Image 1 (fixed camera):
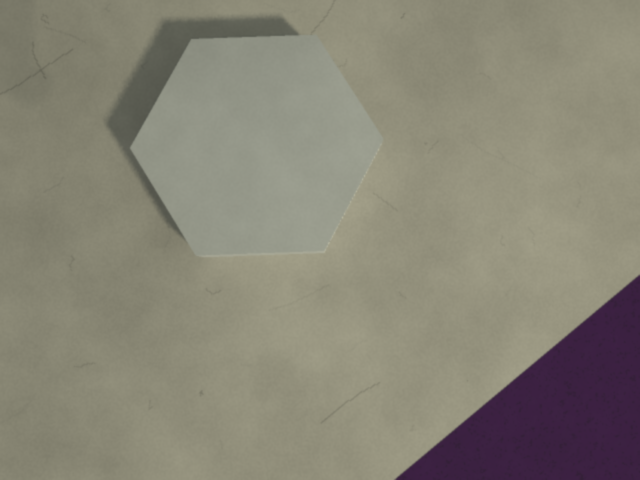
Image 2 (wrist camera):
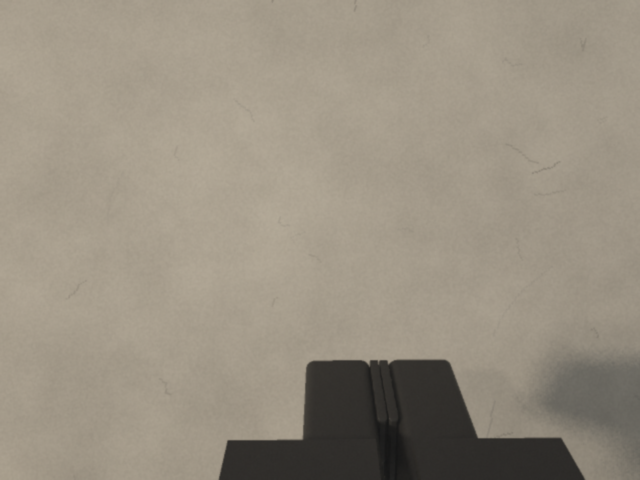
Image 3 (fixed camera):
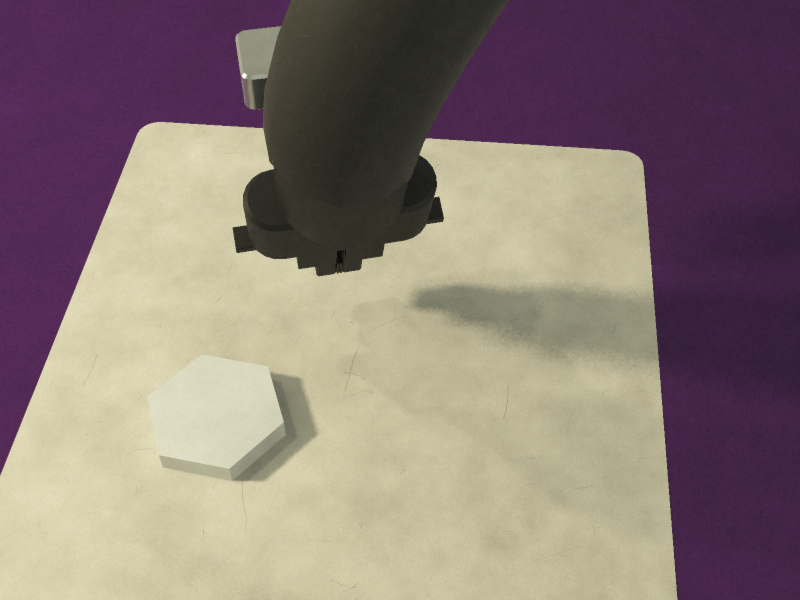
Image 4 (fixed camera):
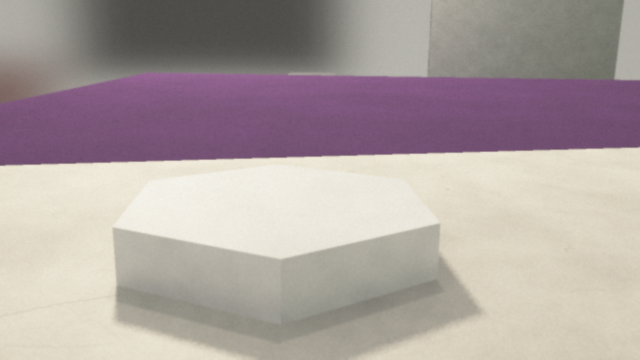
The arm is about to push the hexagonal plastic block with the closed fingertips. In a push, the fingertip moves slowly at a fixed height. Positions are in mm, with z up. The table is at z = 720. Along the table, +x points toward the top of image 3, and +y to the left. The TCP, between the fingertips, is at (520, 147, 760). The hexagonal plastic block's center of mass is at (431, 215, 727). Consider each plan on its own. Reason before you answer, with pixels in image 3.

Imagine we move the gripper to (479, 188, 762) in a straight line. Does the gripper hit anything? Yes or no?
Path of the gripper's tip: (337, 262) to (263, 312)
Height above the table: 40 mm to 42 mm
Nothing is in the way.
Answer: No

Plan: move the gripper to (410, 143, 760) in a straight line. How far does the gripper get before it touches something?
Path of the gripper's tip: (337, 262) to (337, 412)
Height above the table: 40 mm to 40 mm
Nothing is in the way.
Answer: All the way
